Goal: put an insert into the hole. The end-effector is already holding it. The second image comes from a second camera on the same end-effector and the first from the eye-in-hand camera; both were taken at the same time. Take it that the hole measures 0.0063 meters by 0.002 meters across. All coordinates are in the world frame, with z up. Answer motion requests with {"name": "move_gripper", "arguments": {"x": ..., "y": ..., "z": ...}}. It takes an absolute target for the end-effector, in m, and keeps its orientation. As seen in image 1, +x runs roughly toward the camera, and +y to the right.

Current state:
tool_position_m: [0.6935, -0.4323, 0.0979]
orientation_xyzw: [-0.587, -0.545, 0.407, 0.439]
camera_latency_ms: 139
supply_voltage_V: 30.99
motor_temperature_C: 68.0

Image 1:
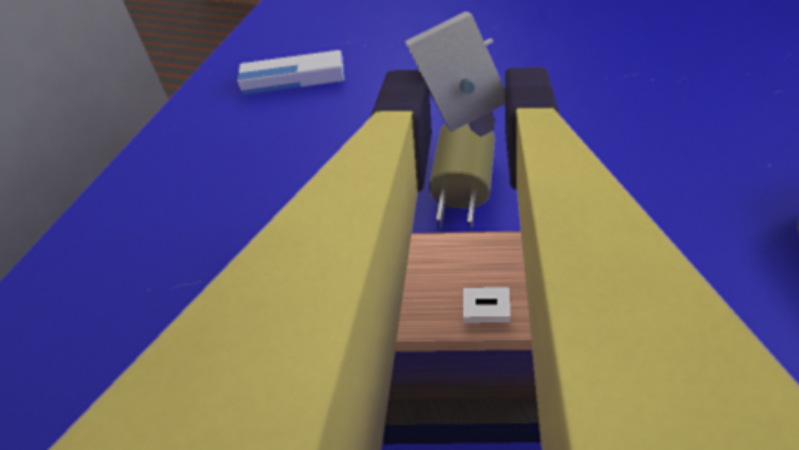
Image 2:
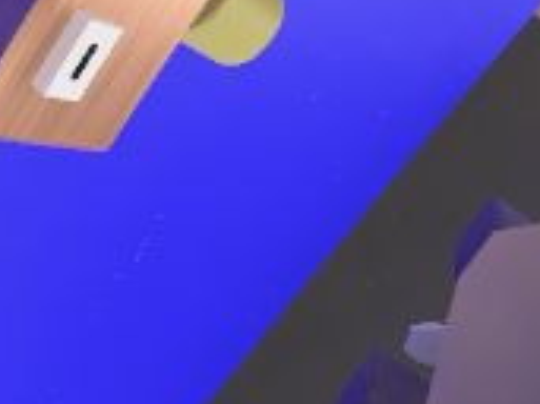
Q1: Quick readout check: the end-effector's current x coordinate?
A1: 0.6935 m
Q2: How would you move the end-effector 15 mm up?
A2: {"name": "move_gripper", "arguments": {"x": 0.6935, "y": -0.4323, "z": 0.1129}}
